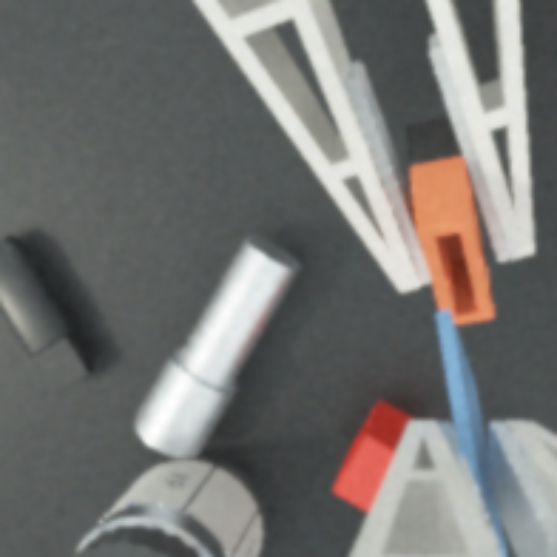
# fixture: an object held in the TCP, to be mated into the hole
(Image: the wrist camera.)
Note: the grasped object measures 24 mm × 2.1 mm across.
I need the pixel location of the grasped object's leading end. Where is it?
(456, 347)

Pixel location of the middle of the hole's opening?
(458, 278)

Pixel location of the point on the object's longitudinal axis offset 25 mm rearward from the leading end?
(482, 493)

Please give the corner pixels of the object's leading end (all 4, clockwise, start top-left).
(435, 311), (449, 307), (474, 380), (462, 382)

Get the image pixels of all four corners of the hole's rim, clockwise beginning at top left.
(434, 237), (460, 232), (479, 314), (456, 318)

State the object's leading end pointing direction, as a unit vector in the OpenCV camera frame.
[-0.08, -0.85, 0.52]

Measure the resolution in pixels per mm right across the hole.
5.7

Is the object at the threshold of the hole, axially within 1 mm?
No

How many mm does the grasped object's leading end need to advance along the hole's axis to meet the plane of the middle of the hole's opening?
18.4 mm

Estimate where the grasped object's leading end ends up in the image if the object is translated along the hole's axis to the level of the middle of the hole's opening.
(444, 254)

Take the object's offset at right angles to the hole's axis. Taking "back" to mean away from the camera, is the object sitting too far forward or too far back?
too far forward

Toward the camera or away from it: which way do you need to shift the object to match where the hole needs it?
Away

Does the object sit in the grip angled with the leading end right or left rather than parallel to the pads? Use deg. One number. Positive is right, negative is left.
-5

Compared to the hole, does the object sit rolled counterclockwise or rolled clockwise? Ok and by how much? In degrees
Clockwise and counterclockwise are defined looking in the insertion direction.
Counterclockwise, 2°

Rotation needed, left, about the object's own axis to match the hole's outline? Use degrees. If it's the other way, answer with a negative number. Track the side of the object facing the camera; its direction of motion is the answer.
-2

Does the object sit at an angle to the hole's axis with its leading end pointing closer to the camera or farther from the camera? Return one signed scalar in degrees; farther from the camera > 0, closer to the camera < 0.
0

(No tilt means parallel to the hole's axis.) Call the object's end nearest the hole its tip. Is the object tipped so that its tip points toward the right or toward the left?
Its tip points toward the left.

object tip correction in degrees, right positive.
2

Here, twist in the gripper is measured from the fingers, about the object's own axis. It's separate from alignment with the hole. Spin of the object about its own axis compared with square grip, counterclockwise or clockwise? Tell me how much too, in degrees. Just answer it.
Counterclockwise, 17°
